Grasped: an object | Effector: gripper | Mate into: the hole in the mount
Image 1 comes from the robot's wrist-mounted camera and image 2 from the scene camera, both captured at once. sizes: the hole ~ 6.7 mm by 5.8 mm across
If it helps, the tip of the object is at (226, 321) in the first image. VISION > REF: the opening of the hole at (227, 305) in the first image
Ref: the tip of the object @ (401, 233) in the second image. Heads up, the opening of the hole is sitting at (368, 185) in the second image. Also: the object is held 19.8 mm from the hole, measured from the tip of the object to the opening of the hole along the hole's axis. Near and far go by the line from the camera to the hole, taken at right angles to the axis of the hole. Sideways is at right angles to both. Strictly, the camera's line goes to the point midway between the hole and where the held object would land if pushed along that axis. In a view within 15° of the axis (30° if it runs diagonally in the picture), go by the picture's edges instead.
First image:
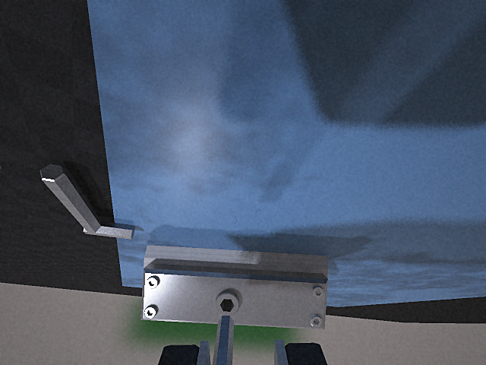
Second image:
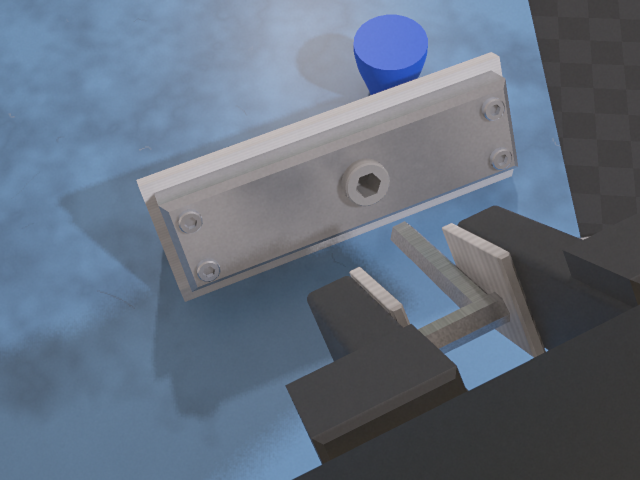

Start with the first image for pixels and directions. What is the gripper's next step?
Swing the object's back end 6° toward the viewer, pivoting on its tip. Roll it 4° clockwise, as seen from its back end. Move the object 3.7 mm away from the viewer. Then push it straight in.
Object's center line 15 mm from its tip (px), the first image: (223, 351)
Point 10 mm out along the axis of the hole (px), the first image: (226, 316)
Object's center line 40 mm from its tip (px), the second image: (481, 307)
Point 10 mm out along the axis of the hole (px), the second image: (383, 201)
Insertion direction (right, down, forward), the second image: [-0.30, -0.42, 0.86]
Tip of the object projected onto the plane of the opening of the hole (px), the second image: (370, 198)
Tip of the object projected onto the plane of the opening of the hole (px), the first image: (228, 297)
